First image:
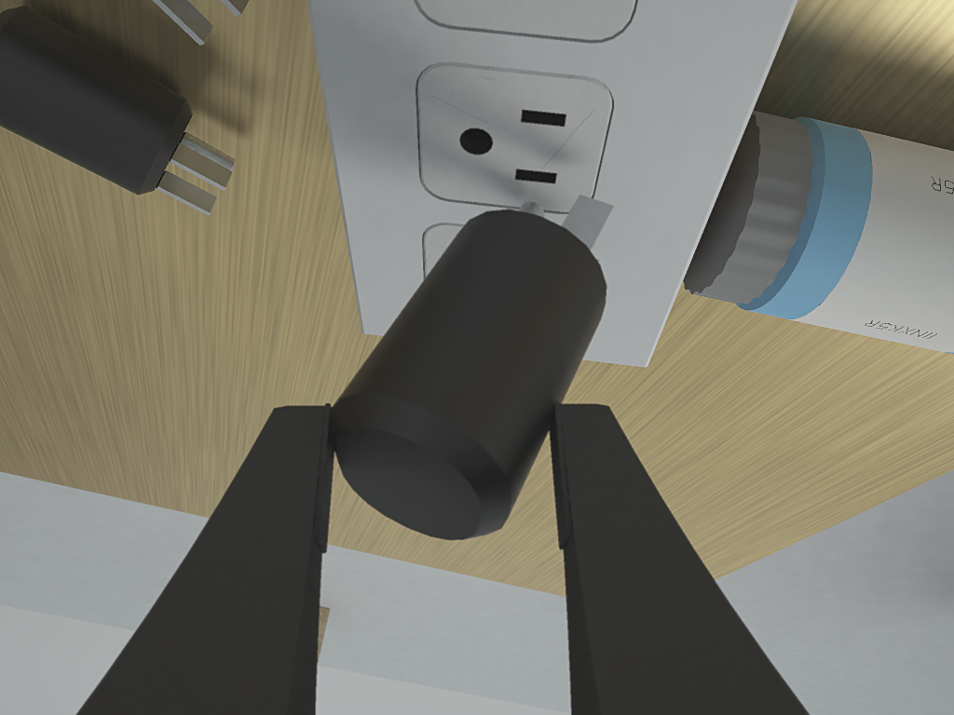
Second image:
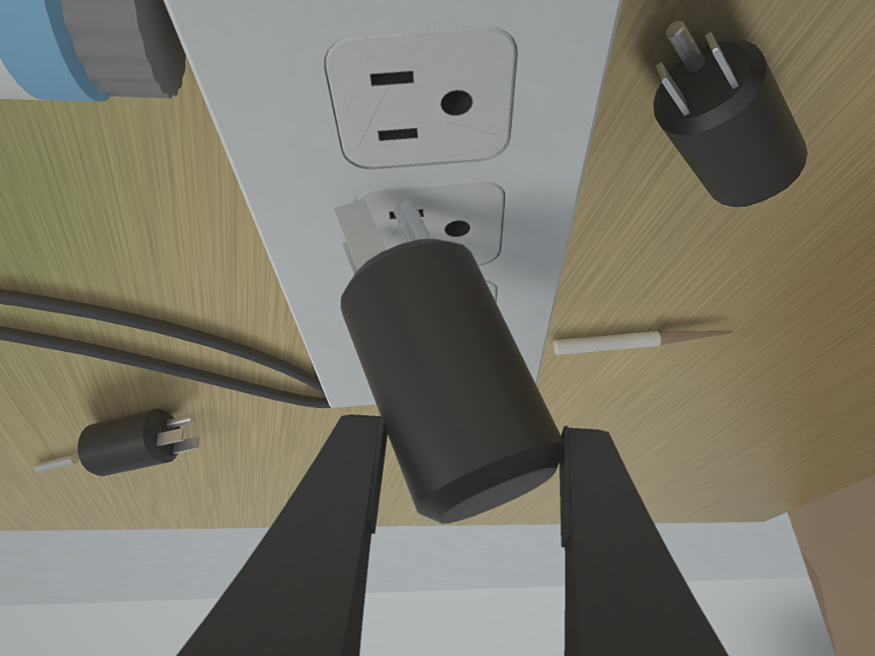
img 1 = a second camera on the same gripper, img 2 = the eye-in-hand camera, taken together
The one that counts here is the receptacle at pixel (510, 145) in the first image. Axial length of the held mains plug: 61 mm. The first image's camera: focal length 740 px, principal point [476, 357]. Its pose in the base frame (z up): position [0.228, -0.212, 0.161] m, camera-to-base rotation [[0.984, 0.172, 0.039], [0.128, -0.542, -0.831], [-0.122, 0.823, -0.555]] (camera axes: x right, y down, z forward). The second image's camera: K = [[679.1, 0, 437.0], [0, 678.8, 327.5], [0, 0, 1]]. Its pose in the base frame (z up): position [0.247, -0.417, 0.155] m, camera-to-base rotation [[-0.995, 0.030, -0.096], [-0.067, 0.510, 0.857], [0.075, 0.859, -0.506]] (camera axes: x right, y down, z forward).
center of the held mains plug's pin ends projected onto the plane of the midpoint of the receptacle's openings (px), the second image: [375, 198]
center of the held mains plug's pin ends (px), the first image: [563, 221]
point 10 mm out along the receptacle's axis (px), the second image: [434, 267]
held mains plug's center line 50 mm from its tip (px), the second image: [472, 436]
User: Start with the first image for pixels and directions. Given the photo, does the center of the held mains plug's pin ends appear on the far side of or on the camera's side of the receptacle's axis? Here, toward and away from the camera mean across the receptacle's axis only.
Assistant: far side
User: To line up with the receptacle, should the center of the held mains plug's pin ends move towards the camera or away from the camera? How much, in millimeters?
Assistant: towards, 12.4 mm
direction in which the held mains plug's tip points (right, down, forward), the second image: [-0.37, -0.84, 0.39]
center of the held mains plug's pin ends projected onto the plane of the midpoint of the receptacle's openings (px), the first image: [564, 203]
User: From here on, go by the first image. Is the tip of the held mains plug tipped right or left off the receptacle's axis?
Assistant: right
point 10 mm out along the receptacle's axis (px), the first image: [504, 185]
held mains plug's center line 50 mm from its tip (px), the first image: [444, 424]
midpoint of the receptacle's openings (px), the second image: [431, 230]
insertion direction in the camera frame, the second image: [-0.07, -0.86, 0.51]
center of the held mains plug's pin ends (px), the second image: [376, 214]
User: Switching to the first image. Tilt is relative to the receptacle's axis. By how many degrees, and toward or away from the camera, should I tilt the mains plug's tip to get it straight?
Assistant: 7 degrees, toward the camera.
